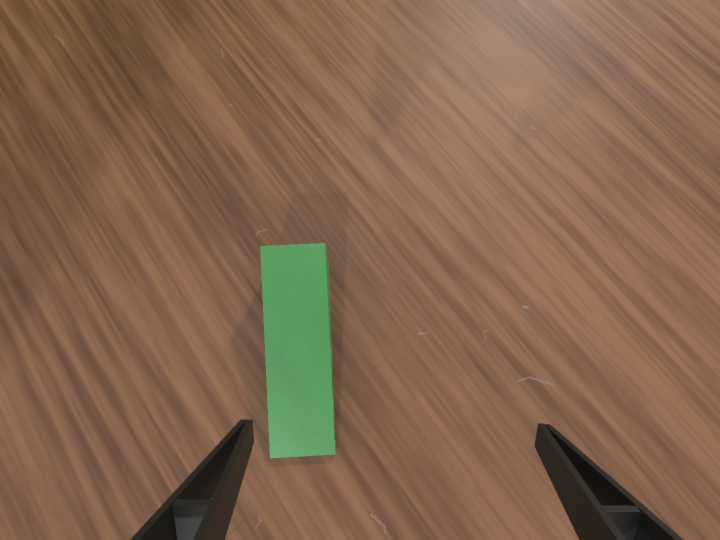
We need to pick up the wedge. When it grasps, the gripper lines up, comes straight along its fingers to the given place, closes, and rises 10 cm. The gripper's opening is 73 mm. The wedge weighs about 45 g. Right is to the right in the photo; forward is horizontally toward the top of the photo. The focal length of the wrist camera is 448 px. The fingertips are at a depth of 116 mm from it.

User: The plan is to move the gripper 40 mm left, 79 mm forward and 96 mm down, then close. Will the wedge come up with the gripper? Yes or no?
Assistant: Yes

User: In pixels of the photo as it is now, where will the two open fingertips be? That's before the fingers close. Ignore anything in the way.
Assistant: (226, 258) and (368, 260)

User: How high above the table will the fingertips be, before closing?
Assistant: 12 mm
